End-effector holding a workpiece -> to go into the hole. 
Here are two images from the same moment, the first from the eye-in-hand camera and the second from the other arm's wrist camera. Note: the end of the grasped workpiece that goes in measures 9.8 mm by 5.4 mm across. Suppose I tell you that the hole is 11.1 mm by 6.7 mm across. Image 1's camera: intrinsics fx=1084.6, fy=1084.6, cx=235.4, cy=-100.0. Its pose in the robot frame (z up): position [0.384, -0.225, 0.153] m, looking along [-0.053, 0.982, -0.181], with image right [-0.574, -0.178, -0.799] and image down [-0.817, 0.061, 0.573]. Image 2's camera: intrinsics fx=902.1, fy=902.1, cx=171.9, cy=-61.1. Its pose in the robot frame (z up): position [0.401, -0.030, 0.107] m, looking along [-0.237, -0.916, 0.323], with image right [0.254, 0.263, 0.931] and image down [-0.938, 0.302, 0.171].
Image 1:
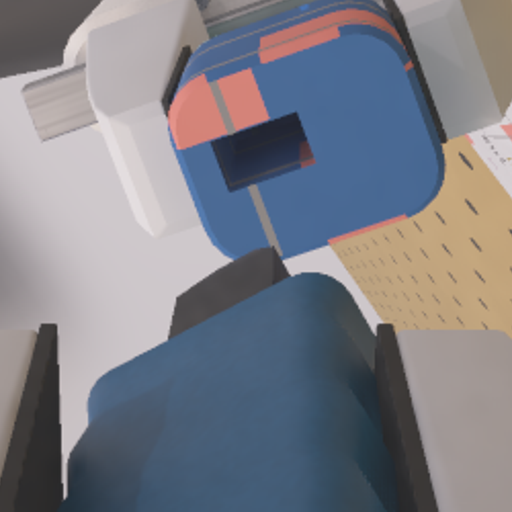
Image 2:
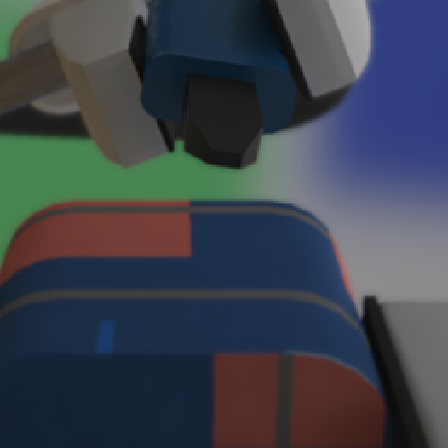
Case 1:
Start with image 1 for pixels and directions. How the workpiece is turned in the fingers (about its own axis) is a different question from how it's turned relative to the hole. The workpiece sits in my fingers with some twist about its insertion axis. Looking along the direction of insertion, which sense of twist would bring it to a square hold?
Clockwise

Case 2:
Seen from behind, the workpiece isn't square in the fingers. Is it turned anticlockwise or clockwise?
anticlockwise

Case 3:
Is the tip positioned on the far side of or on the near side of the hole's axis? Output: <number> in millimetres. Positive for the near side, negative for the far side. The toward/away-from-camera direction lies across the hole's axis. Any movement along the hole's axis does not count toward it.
-1.5

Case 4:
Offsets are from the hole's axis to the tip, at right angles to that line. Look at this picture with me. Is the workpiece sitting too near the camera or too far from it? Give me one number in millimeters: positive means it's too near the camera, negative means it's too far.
-1.5 mm

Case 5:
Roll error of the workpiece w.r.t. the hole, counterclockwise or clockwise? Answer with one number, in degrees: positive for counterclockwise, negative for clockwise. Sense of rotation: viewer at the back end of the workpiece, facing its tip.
+9

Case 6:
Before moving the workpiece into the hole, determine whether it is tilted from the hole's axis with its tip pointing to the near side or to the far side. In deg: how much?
0°
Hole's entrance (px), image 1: (262, 152)
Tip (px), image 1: (242, 268)
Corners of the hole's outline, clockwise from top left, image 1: (209, 141), (296, 111), (316, 163), (229, 193)
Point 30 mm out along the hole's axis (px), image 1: (256, 258)
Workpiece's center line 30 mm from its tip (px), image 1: (224, 466)
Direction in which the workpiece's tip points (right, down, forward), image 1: [0.05, -0.10, 0.99]
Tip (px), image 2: (226, 159)
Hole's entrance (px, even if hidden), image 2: (226, 301)
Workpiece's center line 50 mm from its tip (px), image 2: (209, 25)
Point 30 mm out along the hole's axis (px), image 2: (212, 150)
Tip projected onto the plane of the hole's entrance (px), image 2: (244, 309)
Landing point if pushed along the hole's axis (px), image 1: (252, 163)

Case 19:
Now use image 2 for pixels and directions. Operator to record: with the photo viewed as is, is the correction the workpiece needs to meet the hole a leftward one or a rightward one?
Leftward

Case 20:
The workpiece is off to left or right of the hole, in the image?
Right
